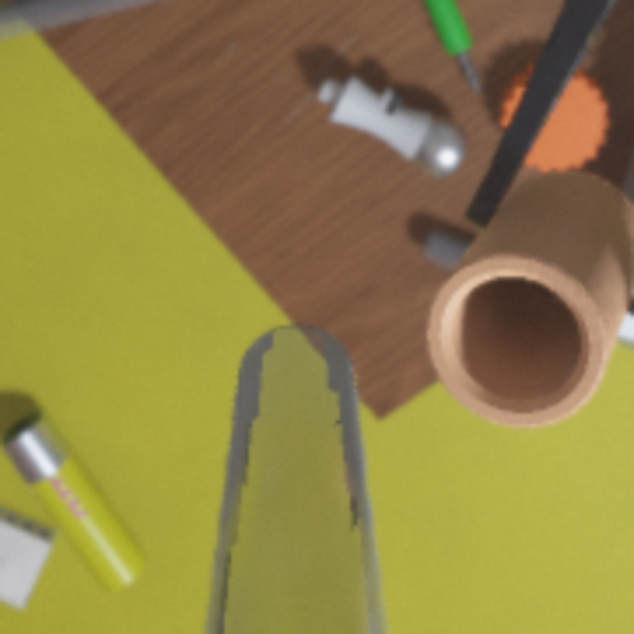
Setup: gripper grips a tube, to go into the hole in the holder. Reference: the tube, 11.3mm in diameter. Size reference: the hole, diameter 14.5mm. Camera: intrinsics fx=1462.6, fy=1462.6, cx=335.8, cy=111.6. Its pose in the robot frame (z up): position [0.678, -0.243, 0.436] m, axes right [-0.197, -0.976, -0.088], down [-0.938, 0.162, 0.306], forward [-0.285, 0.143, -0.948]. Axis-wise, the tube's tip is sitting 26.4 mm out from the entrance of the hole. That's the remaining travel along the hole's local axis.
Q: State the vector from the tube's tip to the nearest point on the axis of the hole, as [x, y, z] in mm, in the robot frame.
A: [-6.9, -14.5, 4.0]
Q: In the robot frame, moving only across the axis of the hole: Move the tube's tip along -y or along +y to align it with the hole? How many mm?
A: 14.5 mm -y
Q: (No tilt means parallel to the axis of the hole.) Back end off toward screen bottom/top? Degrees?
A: Toward screen top, 5°
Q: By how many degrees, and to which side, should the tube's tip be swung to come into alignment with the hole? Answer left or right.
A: 20 degrees, right
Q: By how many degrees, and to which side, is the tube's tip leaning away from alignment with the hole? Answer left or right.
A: 20 degrees, left
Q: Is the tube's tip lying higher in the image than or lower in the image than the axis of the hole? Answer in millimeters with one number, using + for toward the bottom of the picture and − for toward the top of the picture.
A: -4.3
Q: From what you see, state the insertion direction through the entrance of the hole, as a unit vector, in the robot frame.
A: [-0.13, -0.21, -0.97]
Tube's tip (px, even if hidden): (296, 378)
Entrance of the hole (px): (513, 342)
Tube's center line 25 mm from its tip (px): (296, 477)
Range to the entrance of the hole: 16.4 cm
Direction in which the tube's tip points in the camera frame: [-0.03, -0.13, 0.99]
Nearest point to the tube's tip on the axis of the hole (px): (457, 443)
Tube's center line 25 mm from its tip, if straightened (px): (190, 497)
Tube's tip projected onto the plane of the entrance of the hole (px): (375, 289)
